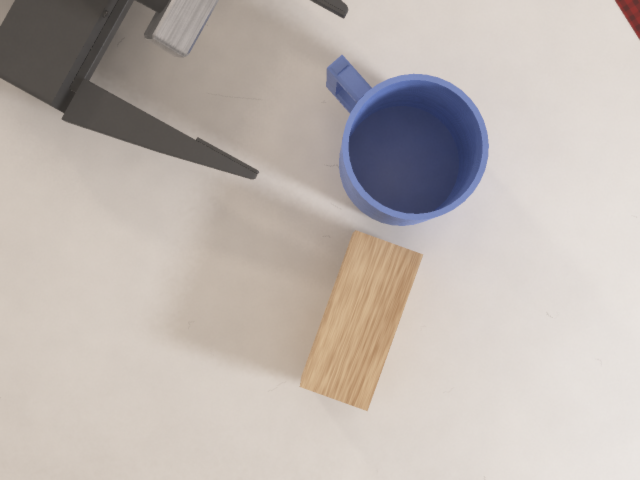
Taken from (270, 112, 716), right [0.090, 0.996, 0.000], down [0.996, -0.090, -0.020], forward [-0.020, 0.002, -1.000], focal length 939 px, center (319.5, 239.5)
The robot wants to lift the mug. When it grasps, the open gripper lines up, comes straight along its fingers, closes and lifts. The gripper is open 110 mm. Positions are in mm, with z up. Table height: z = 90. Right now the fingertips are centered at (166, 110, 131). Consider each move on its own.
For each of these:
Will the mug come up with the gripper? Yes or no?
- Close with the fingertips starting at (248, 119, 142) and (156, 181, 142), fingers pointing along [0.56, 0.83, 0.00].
Yes
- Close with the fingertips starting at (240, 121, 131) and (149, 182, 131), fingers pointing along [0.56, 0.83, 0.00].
Yes
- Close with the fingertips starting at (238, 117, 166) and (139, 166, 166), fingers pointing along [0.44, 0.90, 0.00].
Yes
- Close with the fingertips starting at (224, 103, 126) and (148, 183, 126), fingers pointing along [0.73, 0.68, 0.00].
Yes
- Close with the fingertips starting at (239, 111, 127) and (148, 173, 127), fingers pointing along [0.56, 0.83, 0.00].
Yes
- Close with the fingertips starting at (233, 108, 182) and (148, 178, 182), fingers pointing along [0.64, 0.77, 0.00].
No
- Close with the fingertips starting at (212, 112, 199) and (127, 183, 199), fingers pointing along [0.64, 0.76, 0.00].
No
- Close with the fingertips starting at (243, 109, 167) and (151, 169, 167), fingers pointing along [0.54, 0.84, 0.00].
Yes
